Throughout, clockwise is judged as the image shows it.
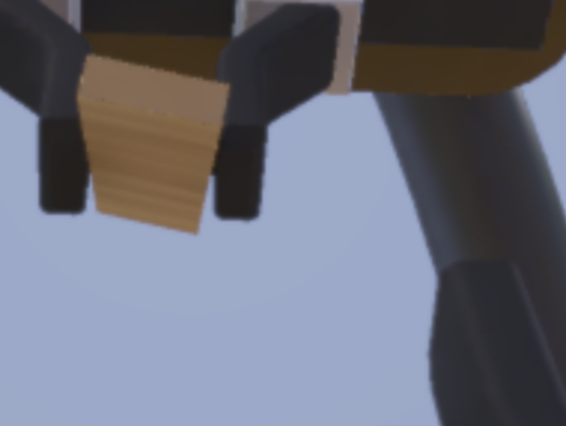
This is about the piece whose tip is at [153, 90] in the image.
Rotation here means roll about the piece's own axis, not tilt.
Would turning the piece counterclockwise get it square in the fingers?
Yes

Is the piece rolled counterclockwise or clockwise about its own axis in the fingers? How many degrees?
Clockwise, 11 degrees

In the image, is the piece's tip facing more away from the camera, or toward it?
Toward
